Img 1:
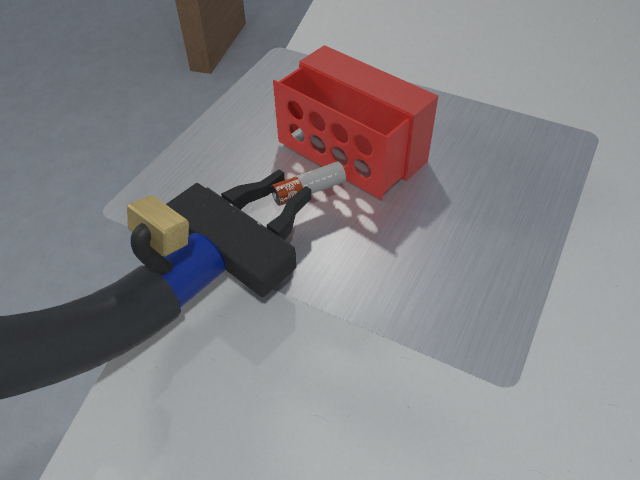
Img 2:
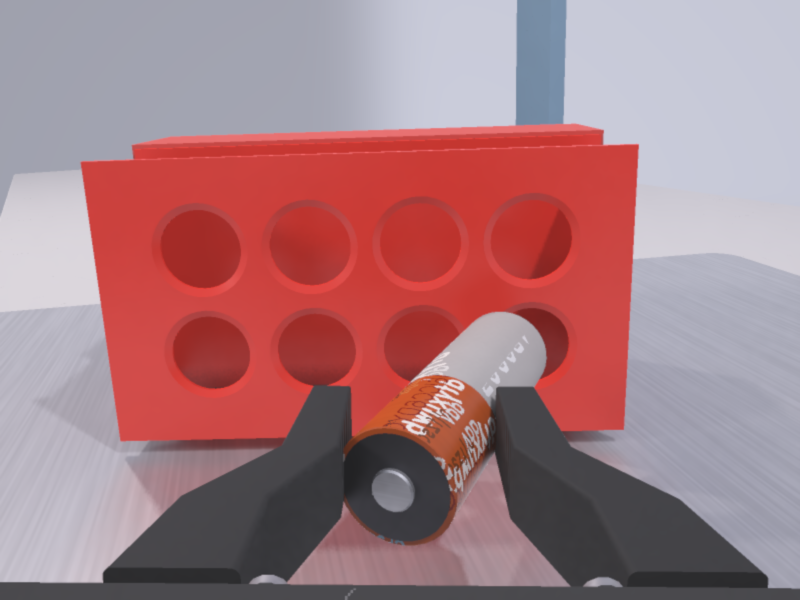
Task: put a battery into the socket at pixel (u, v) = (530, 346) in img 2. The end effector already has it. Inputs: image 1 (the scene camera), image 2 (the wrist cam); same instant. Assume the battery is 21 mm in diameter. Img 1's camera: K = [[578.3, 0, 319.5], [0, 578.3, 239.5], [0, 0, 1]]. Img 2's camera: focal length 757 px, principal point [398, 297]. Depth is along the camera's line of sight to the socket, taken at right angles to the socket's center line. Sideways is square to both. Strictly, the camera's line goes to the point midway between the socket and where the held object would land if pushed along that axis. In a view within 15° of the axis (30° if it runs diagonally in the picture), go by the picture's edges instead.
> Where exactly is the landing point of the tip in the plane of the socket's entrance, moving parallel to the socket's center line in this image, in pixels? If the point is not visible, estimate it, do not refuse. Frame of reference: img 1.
[354, 160]

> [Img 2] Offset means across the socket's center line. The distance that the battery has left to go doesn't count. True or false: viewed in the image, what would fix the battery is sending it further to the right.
True

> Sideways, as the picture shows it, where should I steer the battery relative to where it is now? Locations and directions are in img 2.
Further right

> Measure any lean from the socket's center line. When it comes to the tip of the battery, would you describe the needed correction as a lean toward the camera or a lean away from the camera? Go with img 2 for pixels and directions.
Toward

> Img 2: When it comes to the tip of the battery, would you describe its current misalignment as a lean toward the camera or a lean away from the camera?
Away

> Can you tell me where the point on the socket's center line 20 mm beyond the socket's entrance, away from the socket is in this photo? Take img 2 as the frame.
[543, 373]

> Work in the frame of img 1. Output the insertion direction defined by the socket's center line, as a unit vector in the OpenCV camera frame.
[0.65, -0.58, 0.49]

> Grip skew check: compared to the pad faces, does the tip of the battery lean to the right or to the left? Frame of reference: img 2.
Right

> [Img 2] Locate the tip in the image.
[503, 353]

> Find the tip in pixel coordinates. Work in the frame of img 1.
[340, 171]

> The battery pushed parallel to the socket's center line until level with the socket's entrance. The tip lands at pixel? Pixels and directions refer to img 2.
[494, 327]

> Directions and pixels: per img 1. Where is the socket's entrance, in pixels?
[361, 169]

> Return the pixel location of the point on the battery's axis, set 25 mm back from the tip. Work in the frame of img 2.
[474, 389]

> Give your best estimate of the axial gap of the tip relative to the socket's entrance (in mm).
20.4 mm

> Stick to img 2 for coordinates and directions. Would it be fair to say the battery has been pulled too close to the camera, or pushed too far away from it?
pulled

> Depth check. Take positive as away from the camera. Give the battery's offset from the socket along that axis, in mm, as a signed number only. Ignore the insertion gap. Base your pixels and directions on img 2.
-9.0

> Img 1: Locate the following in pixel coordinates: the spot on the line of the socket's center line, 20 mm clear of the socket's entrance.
[348, 180]

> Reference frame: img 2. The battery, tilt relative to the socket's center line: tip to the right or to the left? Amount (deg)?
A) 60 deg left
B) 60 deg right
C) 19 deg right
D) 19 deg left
C

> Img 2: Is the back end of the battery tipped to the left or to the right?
left

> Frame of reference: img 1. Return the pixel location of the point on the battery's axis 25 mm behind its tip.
[318, 180]
